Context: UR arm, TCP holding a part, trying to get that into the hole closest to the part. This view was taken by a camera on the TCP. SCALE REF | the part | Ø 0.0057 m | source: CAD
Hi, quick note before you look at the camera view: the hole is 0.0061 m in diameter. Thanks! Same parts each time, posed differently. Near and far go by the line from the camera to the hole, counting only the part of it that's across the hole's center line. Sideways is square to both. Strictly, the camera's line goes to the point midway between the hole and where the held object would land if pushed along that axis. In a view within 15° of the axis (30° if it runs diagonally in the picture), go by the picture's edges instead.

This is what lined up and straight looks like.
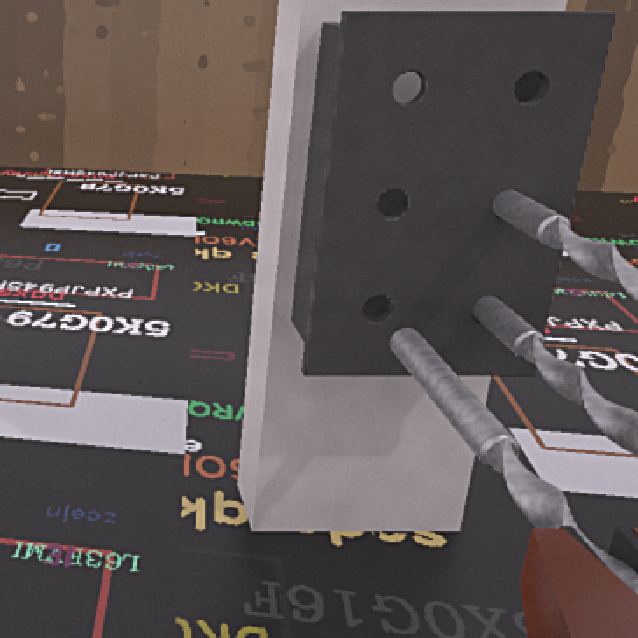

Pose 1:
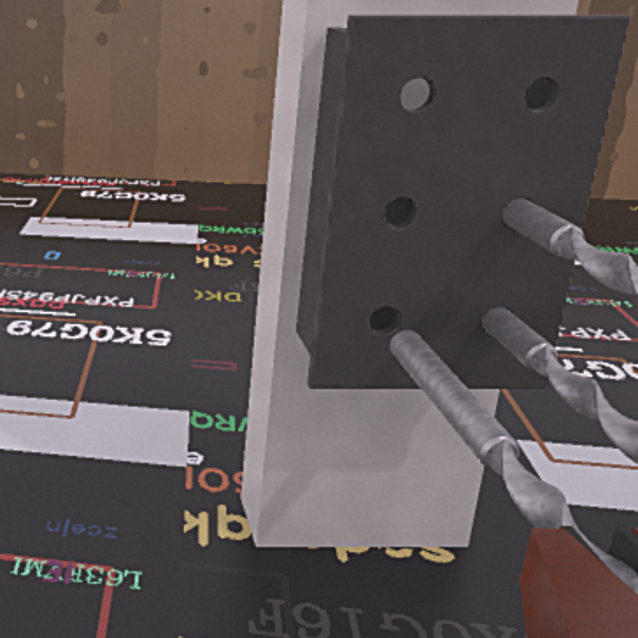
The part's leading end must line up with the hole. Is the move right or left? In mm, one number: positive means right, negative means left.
0.0
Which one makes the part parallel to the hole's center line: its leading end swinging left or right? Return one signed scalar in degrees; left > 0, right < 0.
+0.1

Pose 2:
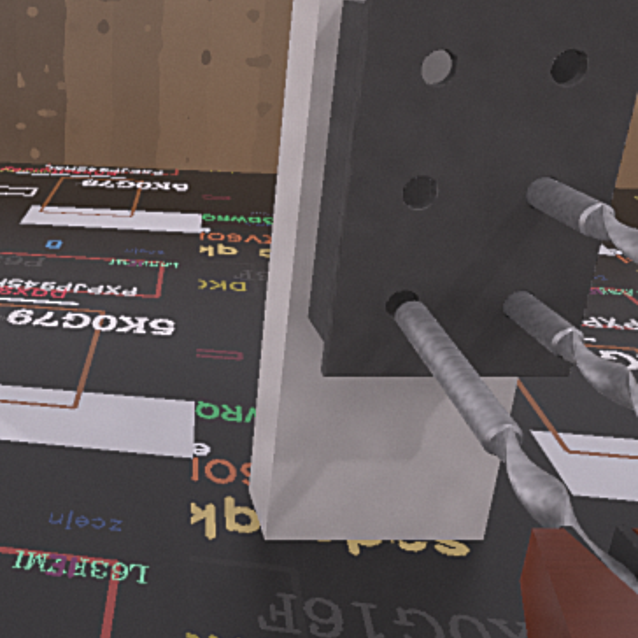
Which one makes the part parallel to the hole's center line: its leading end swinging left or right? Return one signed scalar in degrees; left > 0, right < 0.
+4.2
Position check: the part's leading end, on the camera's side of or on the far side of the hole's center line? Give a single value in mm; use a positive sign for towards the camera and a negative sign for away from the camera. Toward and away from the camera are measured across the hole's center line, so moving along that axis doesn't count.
+1.2

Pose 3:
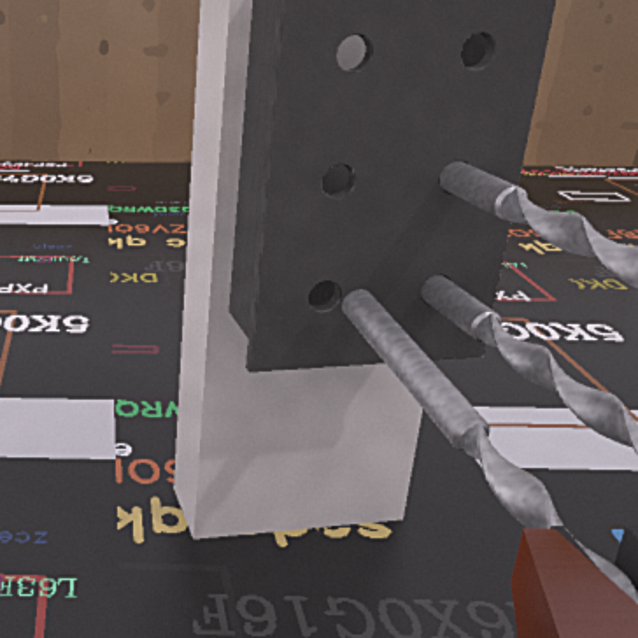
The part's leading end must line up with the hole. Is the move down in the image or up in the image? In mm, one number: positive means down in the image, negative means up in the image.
+3.2
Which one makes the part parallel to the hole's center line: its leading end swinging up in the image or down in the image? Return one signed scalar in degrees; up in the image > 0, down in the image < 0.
-4.7
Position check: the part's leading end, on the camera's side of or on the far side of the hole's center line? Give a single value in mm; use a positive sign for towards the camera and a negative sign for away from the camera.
-1.9

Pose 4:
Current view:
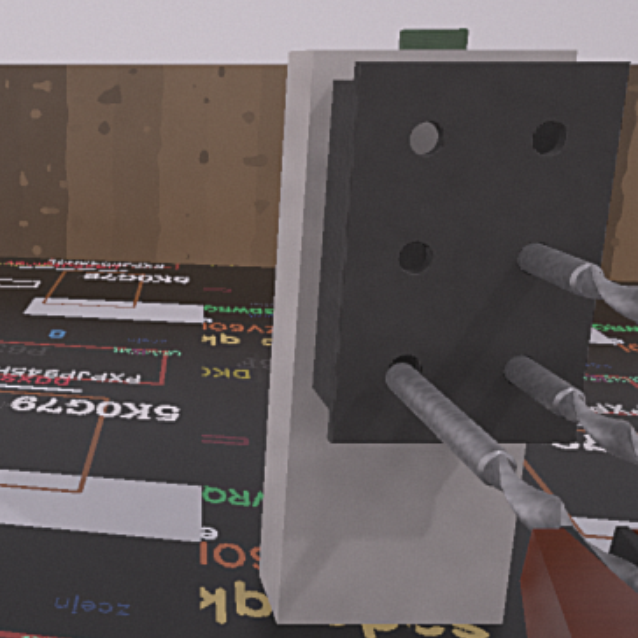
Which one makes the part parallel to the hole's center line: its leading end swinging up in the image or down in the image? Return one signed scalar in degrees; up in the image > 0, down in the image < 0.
0.0
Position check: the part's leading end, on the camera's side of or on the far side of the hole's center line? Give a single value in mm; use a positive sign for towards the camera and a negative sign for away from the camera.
+2.0

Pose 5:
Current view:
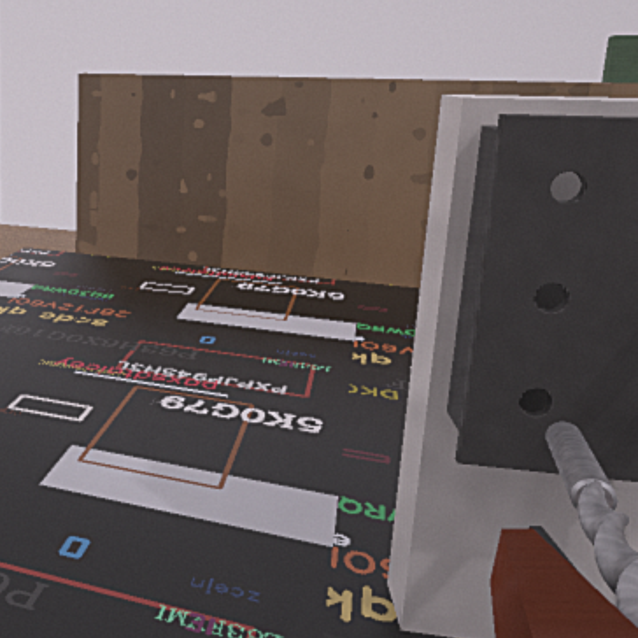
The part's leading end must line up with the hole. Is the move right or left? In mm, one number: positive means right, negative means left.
+1.5
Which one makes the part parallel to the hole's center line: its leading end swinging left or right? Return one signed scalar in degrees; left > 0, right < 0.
+14.3
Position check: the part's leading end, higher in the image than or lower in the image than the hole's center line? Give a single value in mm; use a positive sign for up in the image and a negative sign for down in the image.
+1.1

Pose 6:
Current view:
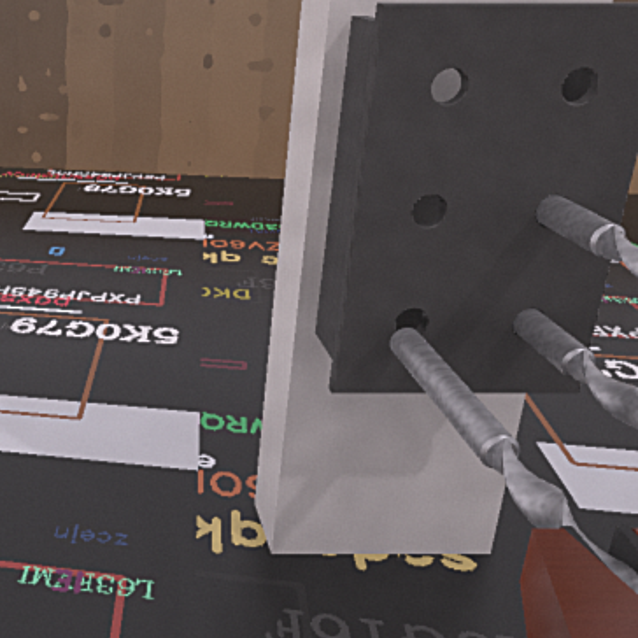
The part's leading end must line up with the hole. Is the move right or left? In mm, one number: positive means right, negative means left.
+3.1
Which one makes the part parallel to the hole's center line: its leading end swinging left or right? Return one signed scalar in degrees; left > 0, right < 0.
0.0

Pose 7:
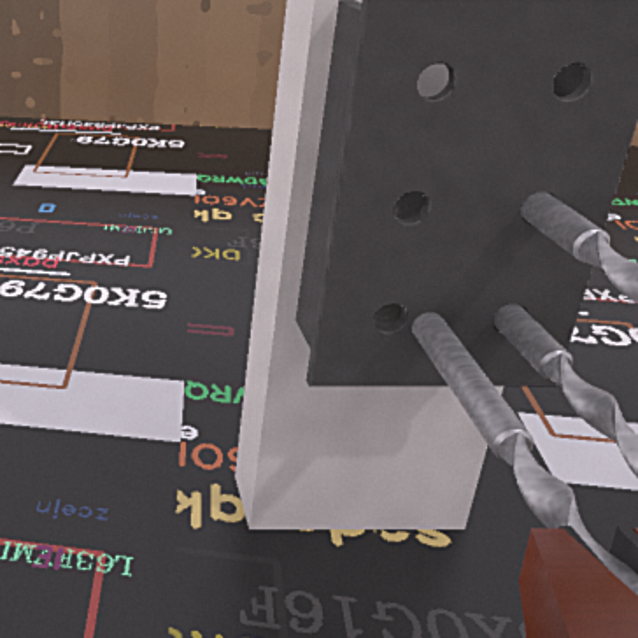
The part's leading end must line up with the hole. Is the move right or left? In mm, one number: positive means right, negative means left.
-4.6
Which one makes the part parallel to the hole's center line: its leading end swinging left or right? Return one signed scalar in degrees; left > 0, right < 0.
+1.7
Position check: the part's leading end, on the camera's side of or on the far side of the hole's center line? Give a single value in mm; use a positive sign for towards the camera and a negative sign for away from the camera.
-4.1
